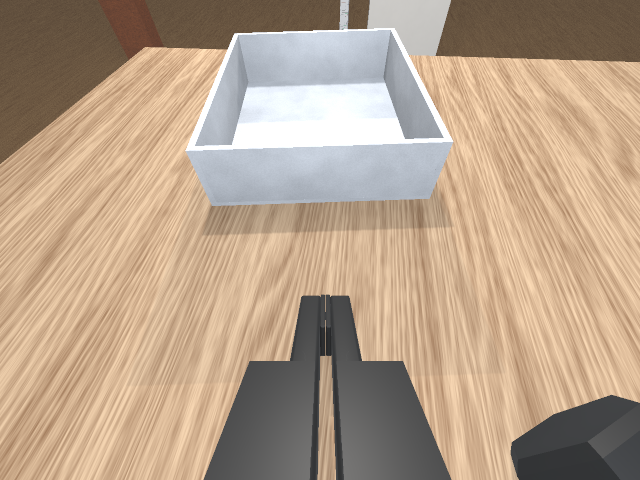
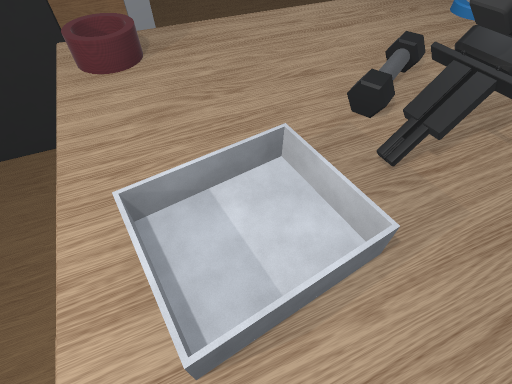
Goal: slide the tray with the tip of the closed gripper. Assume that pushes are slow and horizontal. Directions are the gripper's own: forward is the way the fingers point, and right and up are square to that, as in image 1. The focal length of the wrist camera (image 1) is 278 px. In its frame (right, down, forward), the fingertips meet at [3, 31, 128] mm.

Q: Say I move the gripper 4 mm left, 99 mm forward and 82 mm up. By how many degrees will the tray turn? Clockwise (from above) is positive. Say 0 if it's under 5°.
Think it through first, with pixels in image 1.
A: The push goes from [325, 307] to [318, 140].
In image 1, it goes mostly up.
The center of mass is at [317, 112].
The push's line passes through the center of mass.
Pushing up, through the center of mass, slides it with almost no turn.
Answer: 0
